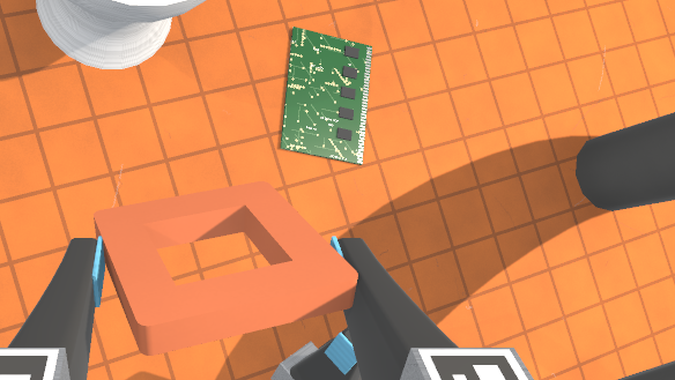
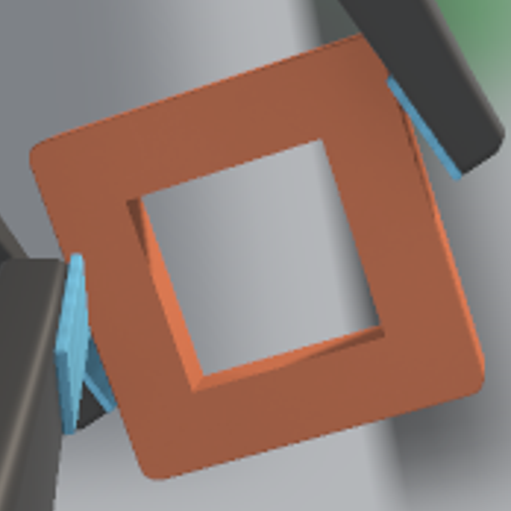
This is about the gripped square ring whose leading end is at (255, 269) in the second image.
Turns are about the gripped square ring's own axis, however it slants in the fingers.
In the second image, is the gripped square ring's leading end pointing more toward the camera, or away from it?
Toward
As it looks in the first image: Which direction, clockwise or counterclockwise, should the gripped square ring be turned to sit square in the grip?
Clockwise
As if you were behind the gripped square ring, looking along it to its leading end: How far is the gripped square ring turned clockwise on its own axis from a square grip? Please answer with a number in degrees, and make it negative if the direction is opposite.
-17
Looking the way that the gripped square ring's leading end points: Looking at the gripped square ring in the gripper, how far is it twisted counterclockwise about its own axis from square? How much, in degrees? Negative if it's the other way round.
17
